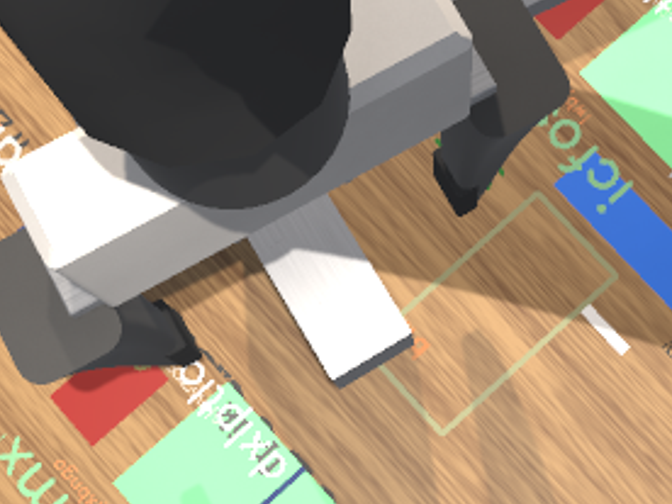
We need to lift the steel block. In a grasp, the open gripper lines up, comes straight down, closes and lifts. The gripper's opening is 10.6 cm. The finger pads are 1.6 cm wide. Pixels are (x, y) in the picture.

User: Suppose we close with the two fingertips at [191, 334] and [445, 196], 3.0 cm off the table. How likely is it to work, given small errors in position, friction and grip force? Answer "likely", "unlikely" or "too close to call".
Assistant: too close to call
